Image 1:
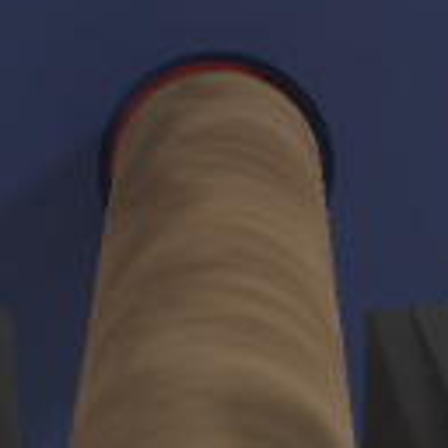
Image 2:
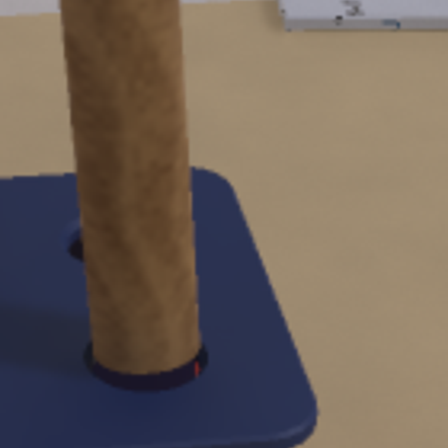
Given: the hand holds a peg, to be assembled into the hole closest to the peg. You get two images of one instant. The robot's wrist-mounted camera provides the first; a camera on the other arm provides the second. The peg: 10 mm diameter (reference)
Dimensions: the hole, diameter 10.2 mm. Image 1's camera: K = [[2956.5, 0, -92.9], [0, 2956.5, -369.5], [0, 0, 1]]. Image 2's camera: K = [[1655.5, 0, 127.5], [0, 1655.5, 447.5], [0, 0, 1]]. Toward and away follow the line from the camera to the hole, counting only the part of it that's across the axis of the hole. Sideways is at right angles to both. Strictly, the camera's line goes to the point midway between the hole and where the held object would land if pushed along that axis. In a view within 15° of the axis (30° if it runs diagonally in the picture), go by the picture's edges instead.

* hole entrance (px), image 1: [215, 168]
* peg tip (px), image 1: [218, 172]
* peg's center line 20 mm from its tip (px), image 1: [215, 290]
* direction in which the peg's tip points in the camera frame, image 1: [0.11, -0.07, 0.99]
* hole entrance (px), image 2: [145, 356]
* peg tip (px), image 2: [146, 347]
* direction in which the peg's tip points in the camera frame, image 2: [0.07, 0.85, 0.53]
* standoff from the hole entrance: 1.0 mm
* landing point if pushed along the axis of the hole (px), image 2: [146, 356]
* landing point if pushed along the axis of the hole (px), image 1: [215, 167]
